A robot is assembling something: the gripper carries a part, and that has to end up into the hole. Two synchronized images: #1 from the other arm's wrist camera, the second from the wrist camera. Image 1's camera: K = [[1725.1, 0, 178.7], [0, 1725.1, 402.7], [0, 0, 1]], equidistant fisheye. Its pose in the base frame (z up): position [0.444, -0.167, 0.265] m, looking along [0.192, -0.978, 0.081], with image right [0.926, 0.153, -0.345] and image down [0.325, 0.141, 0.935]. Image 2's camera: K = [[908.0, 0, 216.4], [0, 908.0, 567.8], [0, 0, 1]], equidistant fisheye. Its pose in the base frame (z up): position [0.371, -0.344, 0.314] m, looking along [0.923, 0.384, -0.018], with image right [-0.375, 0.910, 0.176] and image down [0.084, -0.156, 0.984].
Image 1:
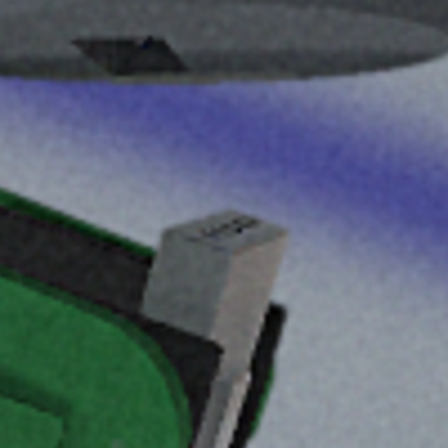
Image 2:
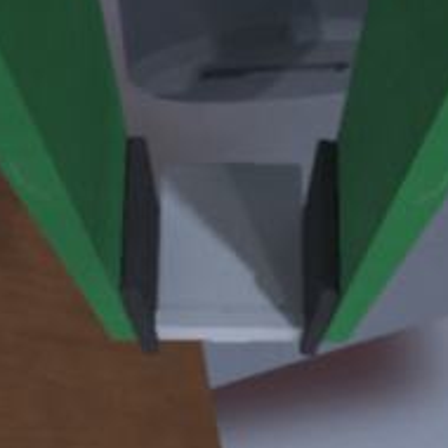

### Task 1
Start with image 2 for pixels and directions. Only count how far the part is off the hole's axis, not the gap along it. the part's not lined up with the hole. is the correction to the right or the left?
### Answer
to the right
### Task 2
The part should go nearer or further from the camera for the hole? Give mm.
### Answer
Nearer, 5 mm.
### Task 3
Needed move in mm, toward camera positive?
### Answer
5 mm
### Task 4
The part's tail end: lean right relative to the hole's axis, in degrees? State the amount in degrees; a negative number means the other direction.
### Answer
-6
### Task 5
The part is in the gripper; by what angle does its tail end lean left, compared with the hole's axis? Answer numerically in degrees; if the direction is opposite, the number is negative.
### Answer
6
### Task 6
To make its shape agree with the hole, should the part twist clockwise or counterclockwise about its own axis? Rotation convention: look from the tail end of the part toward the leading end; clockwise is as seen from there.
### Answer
Clockwise
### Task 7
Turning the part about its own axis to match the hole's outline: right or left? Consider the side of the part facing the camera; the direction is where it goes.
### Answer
Right
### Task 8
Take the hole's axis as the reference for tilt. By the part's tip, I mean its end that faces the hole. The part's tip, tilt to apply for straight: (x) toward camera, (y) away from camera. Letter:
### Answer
x
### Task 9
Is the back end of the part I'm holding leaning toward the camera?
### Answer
Yes.
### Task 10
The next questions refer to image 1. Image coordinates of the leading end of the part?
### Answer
[231, 228]
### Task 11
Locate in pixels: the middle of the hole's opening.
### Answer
[134, 57]
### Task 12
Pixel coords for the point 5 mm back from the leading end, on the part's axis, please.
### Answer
[212, 291]
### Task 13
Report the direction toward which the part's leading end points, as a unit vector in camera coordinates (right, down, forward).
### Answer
[0.28, -0.92, -0.26]
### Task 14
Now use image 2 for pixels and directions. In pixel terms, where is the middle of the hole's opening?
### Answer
[274, 70]
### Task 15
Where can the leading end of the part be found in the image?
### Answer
[231, 170]
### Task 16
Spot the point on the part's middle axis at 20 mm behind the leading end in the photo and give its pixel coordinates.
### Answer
[229, 314]
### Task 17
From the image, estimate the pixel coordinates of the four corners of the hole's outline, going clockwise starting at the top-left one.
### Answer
[203, 69], [354, 62], [339, 72], [196, 80]
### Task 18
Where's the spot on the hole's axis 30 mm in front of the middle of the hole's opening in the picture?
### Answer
[300, 301]
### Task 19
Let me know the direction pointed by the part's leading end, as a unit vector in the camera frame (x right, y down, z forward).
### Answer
[0.02, -1.00, 0.00]
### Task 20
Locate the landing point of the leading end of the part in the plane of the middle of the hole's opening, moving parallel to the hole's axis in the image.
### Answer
[221, 83]
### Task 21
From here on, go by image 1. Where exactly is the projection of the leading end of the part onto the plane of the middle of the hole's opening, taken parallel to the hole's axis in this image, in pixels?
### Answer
[230, 66]
